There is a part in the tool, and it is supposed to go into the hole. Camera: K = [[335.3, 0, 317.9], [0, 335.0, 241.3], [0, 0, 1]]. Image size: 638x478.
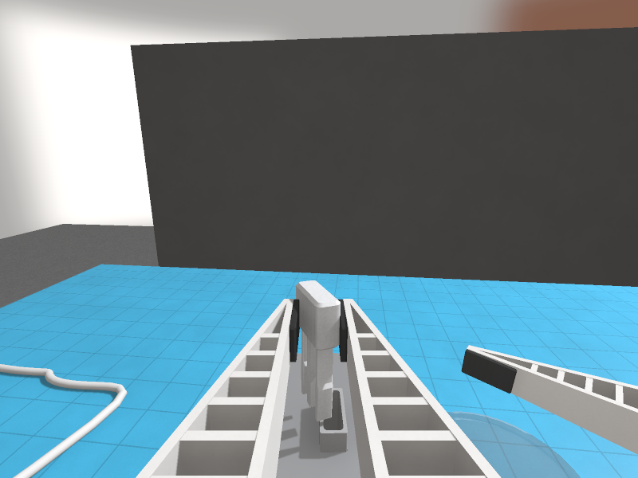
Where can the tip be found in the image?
[315, 403]

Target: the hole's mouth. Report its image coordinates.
[332, 408]

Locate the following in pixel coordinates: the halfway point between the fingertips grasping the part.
[318, 313]

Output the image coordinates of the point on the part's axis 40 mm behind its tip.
[316, 298]

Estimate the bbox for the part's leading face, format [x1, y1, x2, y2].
[301, 388, 331, 421]

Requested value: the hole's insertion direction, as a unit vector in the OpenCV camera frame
[0.00, 0.97, 0.26]

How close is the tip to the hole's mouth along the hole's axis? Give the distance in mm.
2.2 mm

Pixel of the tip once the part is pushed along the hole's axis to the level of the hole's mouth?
[315, 409]

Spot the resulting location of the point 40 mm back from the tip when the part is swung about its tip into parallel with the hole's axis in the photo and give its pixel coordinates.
[315, 300]

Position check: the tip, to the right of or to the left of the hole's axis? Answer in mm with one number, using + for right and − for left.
-5.8

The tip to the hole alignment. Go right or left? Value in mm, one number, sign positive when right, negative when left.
5.8

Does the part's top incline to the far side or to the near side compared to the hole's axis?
Far side

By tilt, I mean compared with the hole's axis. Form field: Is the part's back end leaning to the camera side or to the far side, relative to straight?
The back end leans 2° to the far side.

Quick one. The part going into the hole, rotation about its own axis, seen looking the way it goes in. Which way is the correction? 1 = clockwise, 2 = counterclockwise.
1

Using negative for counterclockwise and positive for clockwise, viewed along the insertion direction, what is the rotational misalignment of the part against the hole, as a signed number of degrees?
-21°

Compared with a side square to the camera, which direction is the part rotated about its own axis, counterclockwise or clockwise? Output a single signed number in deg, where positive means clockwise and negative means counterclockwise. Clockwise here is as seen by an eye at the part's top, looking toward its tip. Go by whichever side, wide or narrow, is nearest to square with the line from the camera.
-22

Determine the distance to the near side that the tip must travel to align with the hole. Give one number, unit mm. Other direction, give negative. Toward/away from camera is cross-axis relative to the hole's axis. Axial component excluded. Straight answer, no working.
-0.3

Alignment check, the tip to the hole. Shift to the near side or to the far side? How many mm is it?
Far side, 0.3 mm

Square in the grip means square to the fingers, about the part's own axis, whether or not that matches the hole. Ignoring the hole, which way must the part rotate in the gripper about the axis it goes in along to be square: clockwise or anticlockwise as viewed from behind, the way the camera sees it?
clockwise

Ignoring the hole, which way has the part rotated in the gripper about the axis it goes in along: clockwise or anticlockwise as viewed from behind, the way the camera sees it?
anticlockwise
